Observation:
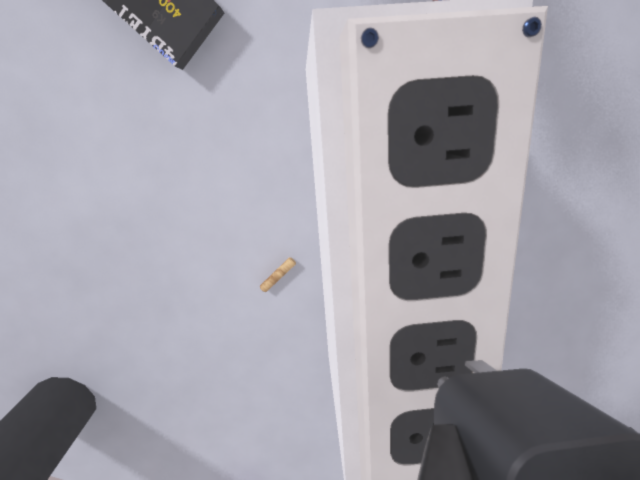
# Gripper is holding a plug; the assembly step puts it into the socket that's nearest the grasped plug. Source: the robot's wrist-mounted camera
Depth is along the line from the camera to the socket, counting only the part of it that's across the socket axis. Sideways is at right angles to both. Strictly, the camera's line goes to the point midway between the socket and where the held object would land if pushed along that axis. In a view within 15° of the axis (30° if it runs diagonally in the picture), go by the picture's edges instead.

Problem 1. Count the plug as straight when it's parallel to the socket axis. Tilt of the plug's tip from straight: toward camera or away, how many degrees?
Away, 10°

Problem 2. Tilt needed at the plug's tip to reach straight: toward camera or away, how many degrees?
Toward, 10°

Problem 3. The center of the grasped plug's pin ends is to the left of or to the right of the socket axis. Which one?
right

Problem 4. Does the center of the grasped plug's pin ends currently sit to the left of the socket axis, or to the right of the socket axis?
right

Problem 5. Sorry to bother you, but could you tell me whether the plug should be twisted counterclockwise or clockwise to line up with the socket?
Counterclockwise

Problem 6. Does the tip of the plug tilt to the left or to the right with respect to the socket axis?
left
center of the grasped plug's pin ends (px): (459, 381)
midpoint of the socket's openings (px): (432, 357)
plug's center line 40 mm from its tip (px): (551, 463)
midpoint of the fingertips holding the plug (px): (524, 434)
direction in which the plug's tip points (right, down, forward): [-0.14, -0.08, 0.99]
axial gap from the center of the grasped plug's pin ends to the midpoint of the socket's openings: 13.8 mm
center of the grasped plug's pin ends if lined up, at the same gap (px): (447, 382)
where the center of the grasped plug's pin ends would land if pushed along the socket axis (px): (443, 355)
